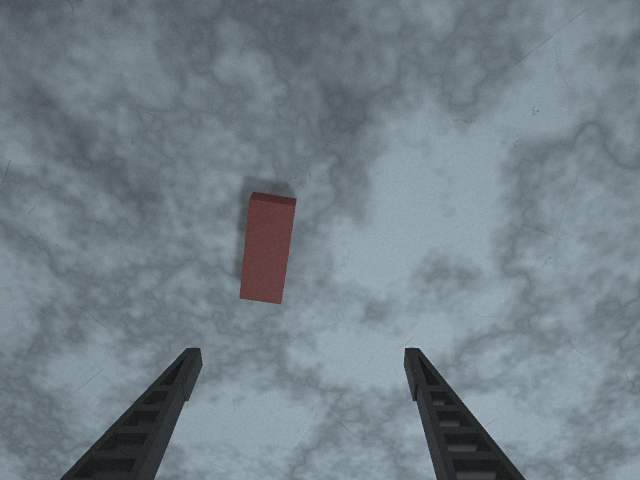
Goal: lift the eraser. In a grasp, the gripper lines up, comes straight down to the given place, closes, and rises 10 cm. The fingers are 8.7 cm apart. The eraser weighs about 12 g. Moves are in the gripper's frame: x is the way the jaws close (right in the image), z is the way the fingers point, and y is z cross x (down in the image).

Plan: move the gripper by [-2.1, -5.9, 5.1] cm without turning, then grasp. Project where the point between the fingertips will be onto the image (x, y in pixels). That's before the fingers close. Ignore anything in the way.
[262, 190]

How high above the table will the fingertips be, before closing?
0.9 cm

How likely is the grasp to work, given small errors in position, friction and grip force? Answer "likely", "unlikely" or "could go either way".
could go either way
